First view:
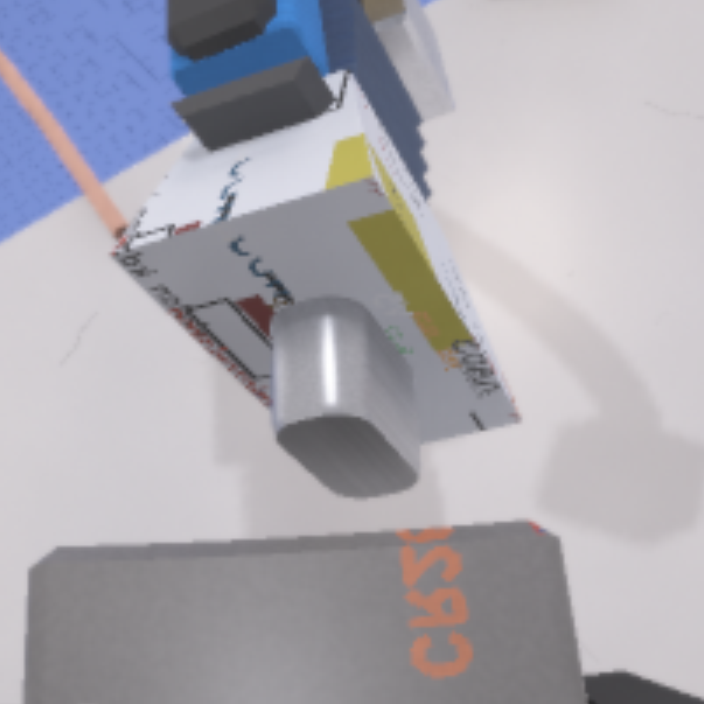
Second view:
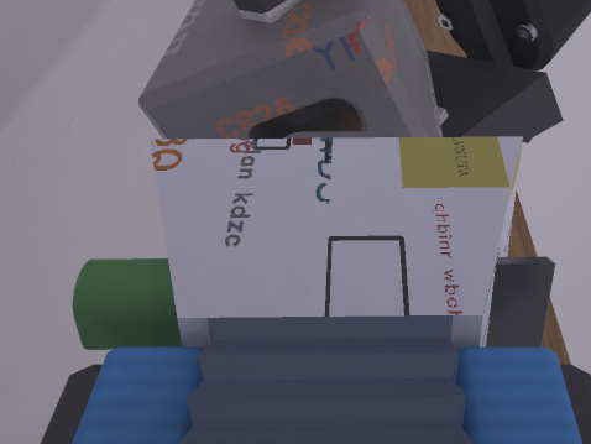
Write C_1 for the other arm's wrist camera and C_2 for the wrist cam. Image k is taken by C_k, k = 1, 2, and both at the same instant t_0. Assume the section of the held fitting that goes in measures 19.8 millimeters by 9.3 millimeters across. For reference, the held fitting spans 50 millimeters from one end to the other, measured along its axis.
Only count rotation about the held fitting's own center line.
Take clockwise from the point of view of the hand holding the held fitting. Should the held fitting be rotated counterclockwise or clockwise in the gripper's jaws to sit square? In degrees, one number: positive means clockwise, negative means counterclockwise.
0
